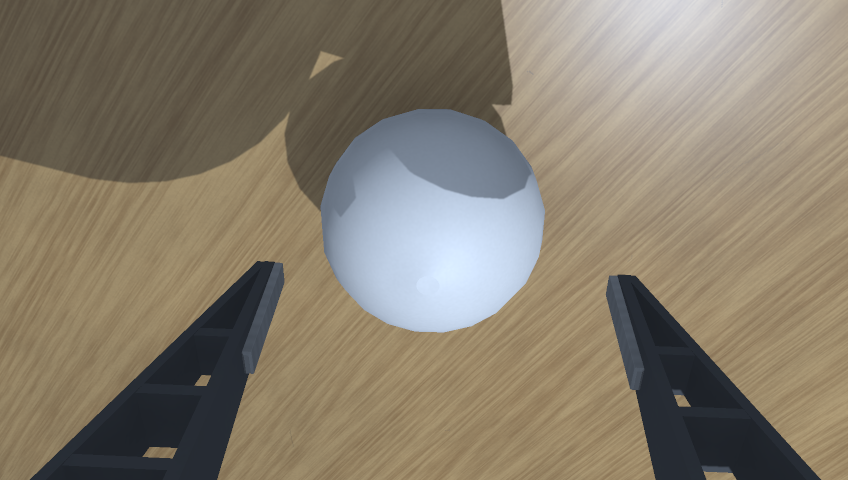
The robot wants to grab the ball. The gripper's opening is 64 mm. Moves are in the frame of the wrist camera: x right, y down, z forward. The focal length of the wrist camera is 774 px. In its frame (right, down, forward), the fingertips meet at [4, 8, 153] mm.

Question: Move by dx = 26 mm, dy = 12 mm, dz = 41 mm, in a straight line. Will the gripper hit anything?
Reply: Yes.

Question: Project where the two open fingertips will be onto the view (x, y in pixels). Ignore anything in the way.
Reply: [418, 314] and [674, 324]

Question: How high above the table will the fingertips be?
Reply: 37 mm

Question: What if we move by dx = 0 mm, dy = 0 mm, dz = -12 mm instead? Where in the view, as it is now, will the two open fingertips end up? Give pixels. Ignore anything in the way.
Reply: [272, 274] and [622, 288]

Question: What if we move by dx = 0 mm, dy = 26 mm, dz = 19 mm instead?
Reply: [299, 384] and [587, 396]

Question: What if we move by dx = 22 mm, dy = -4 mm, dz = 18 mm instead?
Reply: [398, 249] and [688, 259]

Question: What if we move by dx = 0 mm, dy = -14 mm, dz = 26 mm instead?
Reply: [304, 208] and [580, 218]
